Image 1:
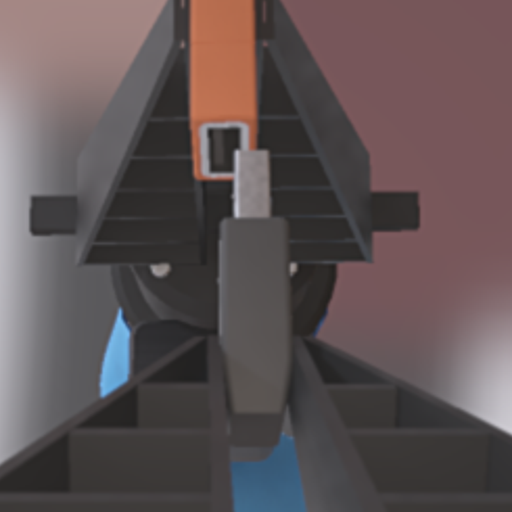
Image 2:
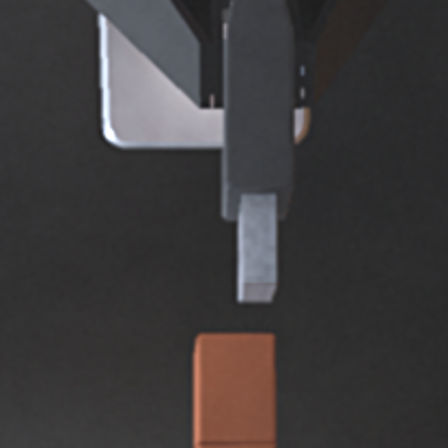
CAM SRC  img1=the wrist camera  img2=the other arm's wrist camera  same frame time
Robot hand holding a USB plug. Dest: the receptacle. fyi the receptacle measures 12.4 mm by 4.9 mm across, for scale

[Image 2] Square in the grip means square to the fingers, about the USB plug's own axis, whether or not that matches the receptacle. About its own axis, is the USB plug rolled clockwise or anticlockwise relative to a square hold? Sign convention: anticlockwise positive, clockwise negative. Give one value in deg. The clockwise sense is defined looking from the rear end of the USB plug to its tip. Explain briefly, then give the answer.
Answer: Across its tip, its midline runs from (240, 293) to (274, 293)
Square in the fingers, that would run from (240, 293) to (274, 293)
So it's rolled about 0°
Answer: 0
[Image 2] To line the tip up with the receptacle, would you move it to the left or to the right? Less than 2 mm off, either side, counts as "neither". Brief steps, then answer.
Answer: Tip at (257, 293), receptacle at (232, 343)
Gap along the axis ≈ 7.5 mm
Pushed straight in, it lands at (257, 349)
Its miss has a component of 25.0 px to the right
Scale that way ≈ 7.68 px/mm
Offset = 25.0 / 7.68 = 3.3 mm
Answer: left
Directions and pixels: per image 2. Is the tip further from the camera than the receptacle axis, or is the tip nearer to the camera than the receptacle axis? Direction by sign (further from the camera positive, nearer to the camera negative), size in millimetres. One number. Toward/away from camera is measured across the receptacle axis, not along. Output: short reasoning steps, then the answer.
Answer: Image 2: tip at (257, 293), receptacle at (232, 343)
Image 1: tip at (250, 172), receptacle at (224, 150)
Let g be the gap along the axis, d the offset away from image 2's camera, and s the offset to the right in image 2
s ≈ 3.2 mm
In image 2 it looks 6.6 mm out along the axis: 0.99 g - 0.14 d = 6.6
In image 1 it looks 3.1 mm out along the axis: 0.84 g - 0.54 d + 0.03 s = 3.1
Solving: g = 7.5 mm, d = 6.2 mm
Answer: 6.2
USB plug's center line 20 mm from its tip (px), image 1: (253, 301)
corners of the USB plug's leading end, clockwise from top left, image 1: (235, 149), (268, 149), (264, 194), (233, 194)
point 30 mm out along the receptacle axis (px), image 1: (226, 336)
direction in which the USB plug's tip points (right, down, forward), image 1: [0.00, -0.91, 0.41]
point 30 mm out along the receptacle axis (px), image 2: (231, 112)
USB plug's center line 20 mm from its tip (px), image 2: (256, 145)
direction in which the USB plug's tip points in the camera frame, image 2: [0.00, 1.00, -0.03]
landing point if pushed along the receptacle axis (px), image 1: (249, 127)
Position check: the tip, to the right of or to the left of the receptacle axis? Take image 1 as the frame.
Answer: right
